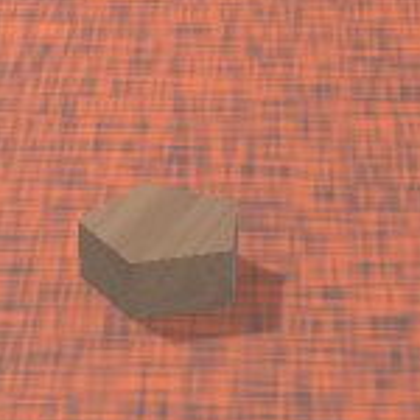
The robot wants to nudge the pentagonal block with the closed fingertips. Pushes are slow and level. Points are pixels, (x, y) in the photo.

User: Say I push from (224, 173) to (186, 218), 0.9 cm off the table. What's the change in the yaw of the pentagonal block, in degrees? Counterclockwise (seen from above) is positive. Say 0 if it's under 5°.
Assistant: 0
